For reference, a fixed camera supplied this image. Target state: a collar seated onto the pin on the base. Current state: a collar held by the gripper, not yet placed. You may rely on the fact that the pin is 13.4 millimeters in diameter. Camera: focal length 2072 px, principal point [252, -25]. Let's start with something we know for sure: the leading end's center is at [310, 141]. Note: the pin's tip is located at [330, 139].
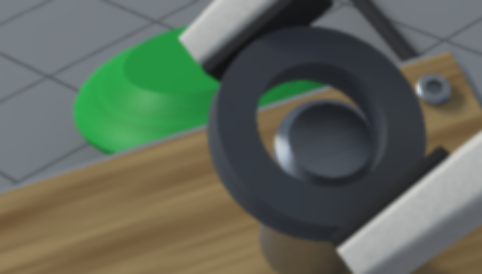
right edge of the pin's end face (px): [372, 148]
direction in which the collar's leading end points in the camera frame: [-0.25, 0.47, 0.85]
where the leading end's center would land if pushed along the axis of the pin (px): [308, 152]
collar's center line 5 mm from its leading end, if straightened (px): [315, 120]
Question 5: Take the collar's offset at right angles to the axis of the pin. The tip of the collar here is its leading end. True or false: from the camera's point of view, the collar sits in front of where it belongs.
True
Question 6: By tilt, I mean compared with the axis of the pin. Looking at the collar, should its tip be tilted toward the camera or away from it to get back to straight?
toward
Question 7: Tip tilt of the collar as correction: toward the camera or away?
As correction, the tip should be tilted 3.5° toward the camera.
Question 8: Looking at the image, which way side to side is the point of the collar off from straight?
Left
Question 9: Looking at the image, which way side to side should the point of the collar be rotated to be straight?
Right
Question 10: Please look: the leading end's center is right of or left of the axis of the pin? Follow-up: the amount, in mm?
2.3 mm left
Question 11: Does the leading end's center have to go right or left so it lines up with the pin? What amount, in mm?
2.3 mm right
